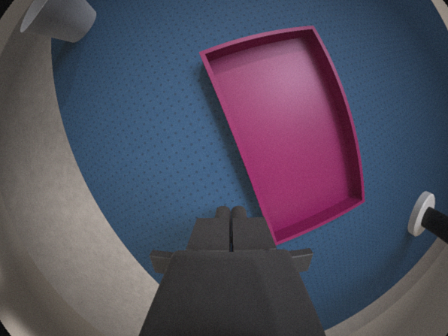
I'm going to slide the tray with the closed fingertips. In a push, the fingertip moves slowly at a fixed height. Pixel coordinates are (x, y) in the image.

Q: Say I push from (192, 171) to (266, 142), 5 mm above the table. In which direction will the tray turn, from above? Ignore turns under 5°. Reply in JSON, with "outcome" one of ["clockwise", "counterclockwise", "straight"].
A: {"outcome": "straight"}
